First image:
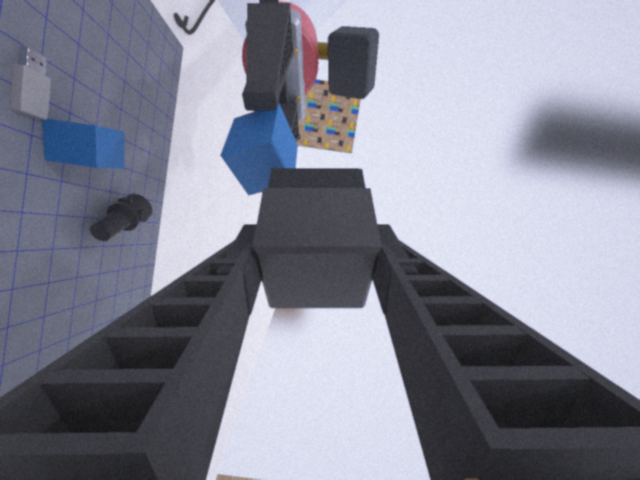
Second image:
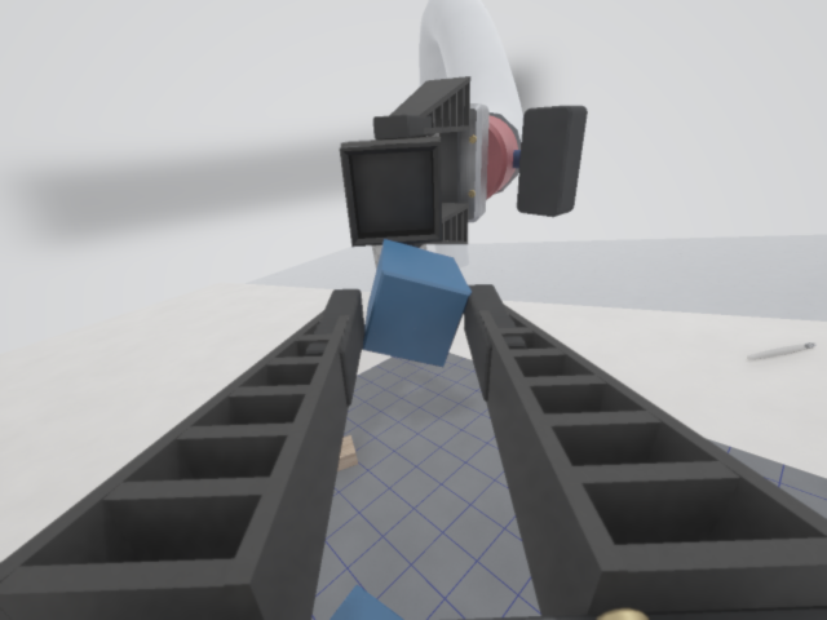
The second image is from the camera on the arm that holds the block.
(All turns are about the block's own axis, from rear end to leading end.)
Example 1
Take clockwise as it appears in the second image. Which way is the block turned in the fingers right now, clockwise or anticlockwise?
clockwise
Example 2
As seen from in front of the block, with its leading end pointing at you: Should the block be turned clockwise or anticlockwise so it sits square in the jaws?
clockwise
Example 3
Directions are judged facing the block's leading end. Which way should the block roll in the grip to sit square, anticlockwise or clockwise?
clockwise
